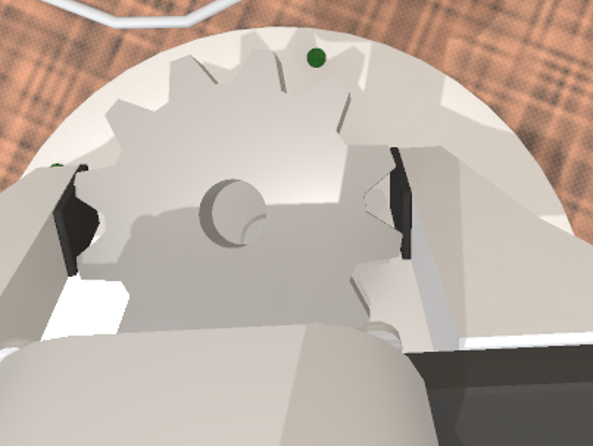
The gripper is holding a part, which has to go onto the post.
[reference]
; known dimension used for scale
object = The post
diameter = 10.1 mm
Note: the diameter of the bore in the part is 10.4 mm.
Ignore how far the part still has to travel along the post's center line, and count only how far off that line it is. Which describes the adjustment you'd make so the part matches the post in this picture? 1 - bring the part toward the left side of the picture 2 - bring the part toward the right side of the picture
2
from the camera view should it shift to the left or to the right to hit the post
to the right
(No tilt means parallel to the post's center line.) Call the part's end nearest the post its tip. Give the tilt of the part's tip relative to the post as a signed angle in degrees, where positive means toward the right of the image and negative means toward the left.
+3.5°
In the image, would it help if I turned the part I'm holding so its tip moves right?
No
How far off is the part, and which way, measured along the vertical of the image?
5.3 mm toward the top
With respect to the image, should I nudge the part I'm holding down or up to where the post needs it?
down
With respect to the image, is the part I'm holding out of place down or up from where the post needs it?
up
